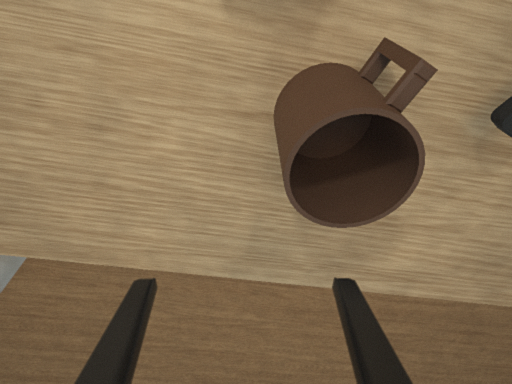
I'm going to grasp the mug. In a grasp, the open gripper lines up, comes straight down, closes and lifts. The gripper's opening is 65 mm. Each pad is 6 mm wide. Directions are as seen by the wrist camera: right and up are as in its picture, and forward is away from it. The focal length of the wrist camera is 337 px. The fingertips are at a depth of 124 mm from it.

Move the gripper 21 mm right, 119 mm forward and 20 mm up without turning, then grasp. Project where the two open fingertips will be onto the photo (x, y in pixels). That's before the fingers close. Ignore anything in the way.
(234, 209) and (323, 210)

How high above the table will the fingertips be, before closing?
70 mm

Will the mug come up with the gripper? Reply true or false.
false

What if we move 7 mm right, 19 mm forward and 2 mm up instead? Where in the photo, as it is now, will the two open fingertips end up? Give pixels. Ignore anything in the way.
(187, 264) and (339, 264)

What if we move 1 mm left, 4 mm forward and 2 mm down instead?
(156, 284) and (328, 284)

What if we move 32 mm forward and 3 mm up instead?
(177, 256) and (317, 256)

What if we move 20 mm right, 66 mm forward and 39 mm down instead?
(227, 321) and (341, 320)

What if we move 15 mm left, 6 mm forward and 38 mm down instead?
(121, 377) and (290, 376)

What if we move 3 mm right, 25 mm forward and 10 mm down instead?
(179, 290) and (325, 289)

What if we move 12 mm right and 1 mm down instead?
(190, 286) and (365, 285)
